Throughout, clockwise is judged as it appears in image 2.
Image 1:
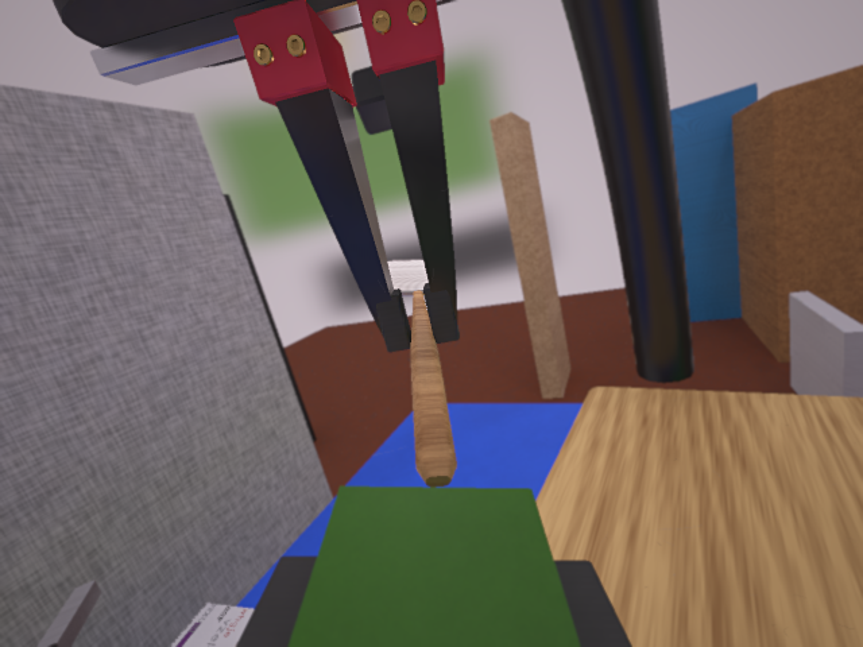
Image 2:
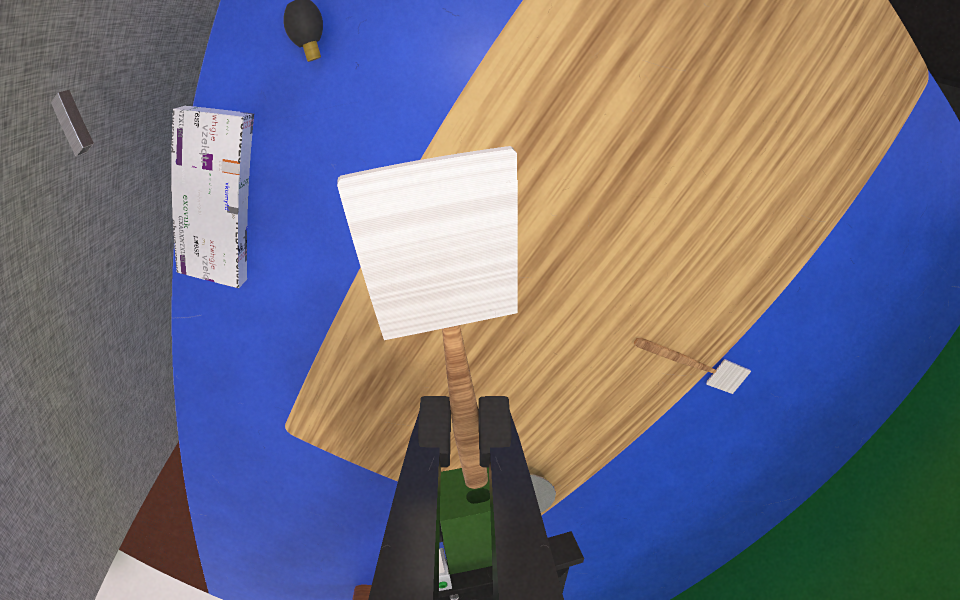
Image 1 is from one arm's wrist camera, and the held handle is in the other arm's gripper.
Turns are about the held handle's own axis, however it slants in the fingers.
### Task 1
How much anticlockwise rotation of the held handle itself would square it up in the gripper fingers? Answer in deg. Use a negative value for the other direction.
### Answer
-12
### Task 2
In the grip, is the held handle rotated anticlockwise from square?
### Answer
Yes
